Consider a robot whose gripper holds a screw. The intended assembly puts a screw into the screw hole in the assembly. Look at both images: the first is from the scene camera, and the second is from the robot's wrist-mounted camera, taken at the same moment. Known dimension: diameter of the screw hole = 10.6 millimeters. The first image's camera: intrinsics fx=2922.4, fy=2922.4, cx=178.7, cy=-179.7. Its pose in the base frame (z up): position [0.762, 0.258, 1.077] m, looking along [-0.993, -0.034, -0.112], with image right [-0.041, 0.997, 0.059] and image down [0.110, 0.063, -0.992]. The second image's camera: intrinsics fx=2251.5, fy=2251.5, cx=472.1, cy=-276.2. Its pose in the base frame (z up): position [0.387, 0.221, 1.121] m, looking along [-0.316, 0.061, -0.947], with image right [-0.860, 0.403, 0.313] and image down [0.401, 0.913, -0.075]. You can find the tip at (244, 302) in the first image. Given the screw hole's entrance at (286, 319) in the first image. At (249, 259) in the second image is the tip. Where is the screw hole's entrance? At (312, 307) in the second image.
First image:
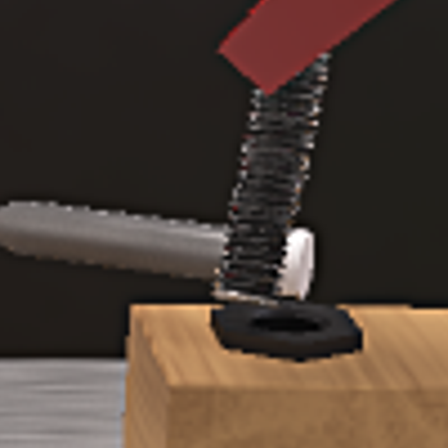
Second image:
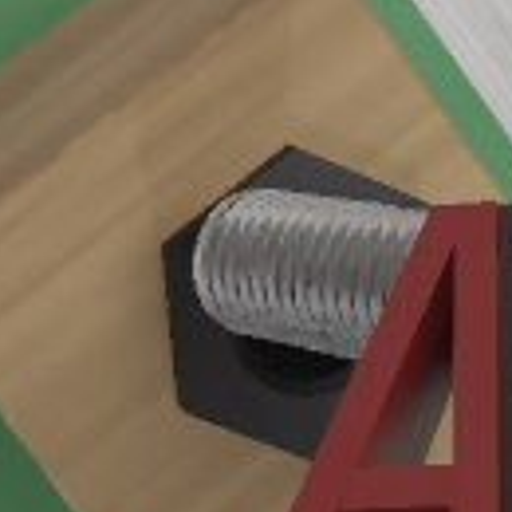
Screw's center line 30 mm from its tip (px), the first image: (288, 92)
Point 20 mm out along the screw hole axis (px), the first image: (295, 180)
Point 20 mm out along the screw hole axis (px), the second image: (391, 362)
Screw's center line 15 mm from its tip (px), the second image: (382, 283)
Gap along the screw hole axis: 0.29 cm
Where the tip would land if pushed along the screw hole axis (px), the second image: (240, 253)
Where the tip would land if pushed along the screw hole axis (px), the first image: (243, 323)

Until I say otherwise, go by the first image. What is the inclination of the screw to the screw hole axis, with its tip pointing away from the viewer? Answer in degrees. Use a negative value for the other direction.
-20

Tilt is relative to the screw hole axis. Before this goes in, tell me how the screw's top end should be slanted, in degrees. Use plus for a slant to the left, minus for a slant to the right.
+8°

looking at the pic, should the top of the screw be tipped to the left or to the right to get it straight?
left

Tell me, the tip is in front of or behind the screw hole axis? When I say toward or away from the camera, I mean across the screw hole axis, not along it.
In front

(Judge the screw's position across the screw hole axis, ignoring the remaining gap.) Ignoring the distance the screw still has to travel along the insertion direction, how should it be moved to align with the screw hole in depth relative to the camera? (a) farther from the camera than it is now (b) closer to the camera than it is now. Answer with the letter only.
a

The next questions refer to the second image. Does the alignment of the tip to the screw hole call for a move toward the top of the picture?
No

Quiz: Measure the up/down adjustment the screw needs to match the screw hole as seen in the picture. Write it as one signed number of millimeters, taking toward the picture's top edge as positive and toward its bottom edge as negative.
-4.1 mm
